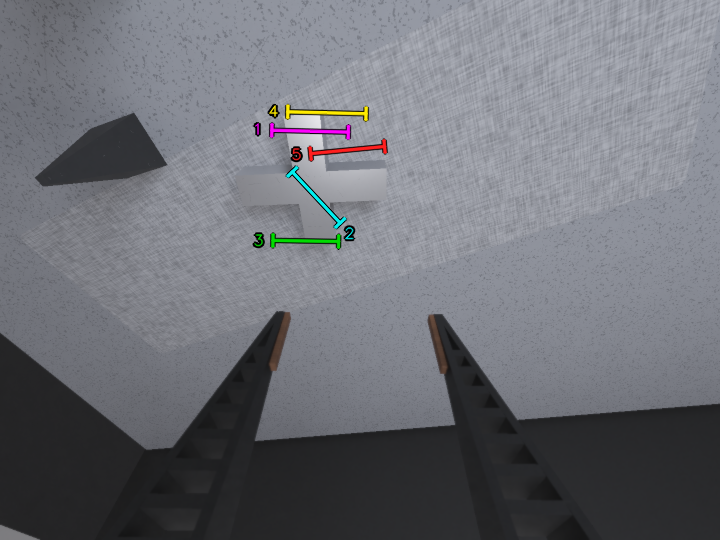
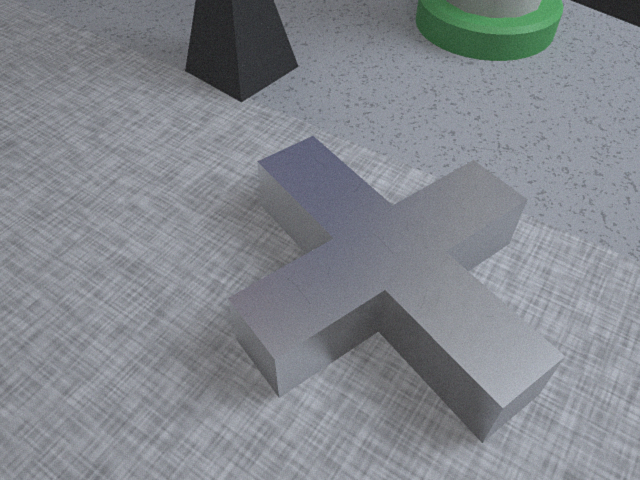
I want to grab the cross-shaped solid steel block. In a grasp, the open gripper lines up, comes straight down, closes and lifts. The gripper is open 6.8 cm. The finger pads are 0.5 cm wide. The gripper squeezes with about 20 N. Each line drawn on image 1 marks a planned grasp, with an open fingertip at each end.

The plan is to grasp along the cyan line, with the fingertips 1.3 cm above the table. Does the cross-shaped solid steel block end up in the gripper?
No
